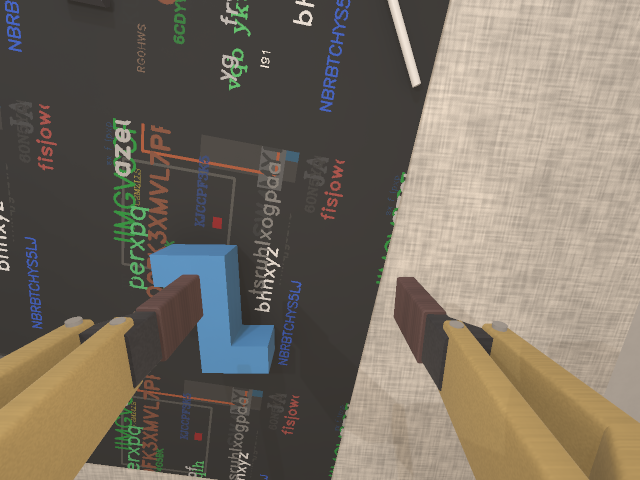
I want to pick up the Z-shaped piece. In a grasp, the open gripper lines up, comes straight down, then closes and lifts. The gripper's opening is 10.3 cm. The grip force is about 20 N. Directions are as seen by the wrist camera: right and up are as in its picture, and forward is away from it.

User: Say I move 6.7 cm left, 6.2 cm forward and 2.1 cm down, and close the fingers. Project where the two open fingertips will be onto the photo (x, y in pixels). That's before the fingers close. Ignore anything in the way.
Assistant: (149, 306) and (284, 307)

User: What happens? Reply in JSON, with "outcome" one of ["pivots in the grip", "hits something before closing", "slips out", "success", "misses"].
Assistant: {"outcome": "success"}
